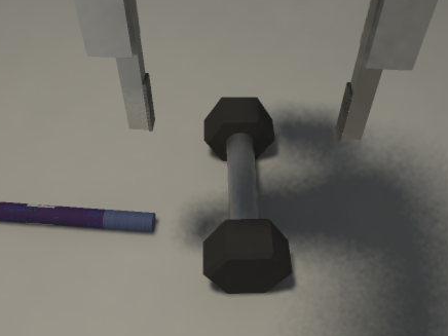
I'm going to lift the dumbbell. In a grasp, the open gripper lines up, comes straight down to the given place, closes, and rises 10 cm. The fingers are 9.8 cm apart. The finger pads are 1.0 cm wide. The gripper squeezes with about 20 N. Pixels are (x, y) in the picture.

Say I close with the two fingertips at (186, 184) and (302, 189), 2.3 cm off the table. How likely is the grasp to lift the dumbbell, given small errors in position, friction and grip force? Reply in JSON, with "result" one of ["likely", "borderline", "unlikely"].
{"result": "likely"}
